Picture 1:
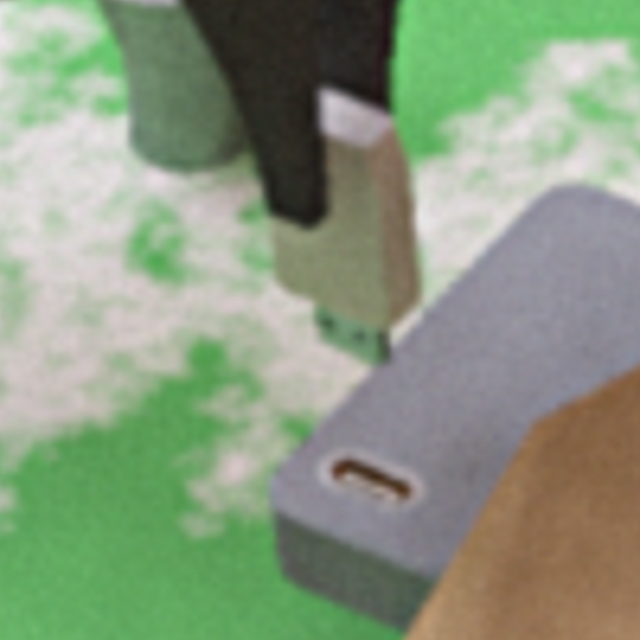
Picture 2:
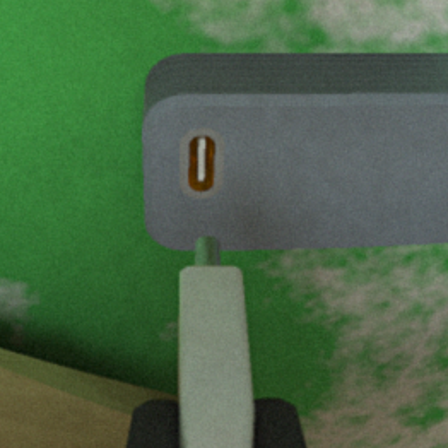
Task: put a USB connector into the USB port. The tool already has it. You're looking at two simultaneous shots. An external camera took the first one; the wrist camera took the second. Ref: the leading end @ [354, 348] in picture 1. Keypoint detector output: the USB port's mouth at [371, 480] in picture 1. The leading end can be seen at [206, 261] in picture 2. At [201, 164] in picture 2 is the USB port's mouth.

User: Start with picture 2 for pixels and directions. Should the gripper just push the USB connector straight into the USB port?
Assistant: Yes. It's lined up and straight, so guide it straight in.
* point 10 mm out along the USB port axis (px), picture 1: [363, 406]
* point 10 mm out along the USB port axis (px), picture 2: [204, 217]
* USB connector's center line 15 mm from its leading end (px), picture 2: [211, 373]
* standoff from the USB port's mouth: 17.5 mm
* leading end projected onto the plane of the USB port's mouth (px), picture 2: [202, 161]
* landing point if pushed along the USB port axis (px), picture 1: [368, 479]
